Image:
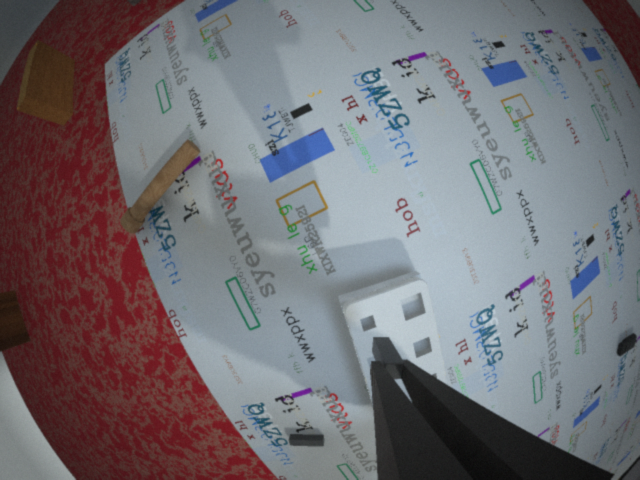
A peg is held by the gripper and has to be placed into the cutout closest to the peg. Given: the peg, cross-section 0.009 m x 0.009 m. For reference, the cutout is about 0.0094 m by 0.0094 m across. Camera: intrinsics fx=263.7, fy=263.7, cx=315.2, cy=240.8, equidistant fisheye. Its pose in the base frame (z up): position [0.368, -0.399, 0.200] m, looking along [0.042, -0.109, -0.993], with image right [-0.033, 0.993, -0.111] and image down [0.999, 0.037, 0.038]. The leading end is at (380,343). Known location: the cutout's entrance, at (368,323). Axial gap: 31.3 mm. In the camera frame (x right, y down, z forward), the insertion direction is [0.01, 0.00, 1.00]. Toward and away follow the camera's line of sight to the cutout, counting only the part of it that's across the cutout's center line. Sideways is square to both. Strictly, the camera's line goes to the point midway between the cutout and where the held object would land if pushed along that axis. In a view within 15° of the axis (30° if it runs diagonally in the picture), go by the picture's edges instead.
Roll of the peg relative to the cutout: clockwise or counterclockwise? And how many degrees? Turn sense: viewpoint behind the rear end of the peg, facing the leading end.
19° clockwise

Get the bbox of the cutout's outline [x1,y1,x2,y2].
[359, 314, 376, 331]

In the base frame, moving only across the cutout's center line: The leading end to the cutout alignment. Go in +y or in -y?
-y

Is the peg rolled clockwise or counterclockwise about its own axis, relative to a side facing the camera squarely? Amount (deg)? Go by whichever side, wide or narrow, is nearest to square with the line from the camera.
28° clockwise

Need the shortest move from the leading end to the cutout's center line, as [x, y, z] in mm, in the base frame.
[-2.4, -1.1, 0.0]

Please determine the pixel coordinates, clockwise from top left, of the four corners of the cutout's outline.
(359,319), (373,314), (376,327), (363,331)

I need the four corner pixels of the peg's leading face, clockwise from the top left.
(373,337), (387,337), (386,349), (372,350)

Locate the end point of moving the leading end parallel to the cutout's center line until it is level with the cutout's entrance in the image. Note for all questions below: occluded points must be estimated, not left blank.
(369,326)

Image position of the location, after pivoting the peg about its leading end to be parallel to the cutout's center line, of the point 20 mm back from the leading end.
(389,358)

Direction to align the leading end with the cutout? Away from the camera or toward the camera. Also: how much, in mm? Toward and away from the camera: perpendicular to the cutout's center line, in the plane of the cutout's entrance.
2.6 mm toward

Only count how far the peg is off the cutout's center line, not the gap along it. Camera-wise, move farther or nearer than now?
Nearer

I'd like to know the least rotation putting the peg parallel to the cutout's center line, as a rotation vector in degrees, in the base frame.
[-2, -1, 0]

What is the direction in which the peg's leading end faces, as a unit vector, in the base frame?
[0.03, -0.07, -1.00]

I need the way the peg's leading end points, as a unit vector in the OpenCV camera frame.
[0.04, -0.02, 1.00]
